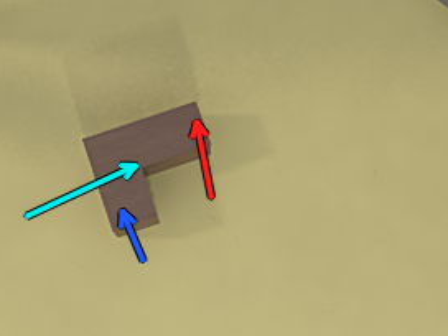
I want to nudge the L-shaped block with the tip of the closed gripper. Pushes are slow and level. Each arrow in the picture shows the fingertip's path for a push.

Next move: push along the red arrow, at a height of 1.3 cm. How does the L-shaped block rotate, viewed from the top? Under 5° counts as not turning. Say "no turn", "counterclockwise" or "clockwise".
counterclockwise
